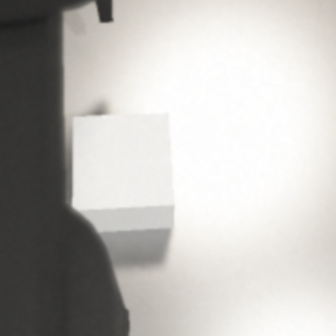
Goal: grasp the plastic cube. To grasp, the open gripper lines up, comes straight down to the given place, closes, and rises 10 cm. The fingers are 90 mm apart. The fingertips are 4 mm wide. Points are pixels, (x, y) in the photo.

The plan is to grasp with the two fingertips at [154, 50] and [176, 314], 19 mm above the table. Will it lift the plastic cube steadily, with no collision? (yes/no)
yes
